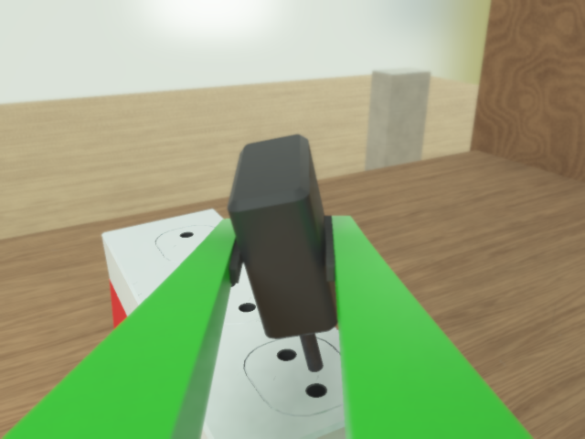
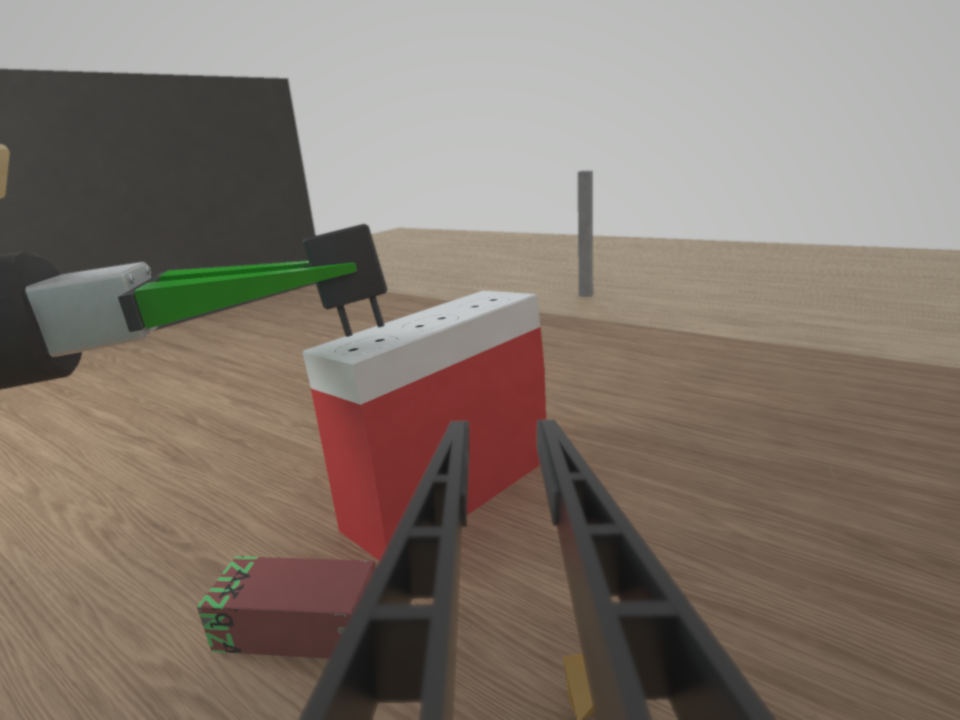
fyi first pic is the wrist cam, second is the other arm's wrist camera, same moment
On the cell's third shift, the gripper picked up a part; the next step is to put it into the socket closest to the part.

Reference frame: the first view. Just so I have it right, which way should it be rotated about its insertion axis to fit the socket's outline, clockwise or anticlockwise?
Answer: Anticlockwise
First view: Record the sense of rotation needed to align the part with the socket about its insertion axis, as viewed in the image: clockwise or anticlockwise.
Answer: anticlockwise
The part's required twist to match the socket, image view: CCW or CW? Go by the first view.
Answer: CCW
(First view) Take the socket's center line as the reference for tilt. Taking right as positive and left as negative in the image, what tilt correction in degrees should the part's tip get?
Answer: -9.9°
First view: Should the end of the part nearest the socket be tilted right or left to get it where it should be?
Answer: left
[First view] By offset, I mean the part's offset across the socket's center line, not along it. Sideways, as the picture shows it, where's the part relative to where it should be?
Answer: Too far right
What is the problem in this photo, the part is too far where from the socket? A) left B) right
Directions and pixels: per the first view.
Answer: B
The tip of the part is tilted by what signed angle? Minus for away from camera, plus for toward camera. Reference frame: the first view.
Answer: -5.0°
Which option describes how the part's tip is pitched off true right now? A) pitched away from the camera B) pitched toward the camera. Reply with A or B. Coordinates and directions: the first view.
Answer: A
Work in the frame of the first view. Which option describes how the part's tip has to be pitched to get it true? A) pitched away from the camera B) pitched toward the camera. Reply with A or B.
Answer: B
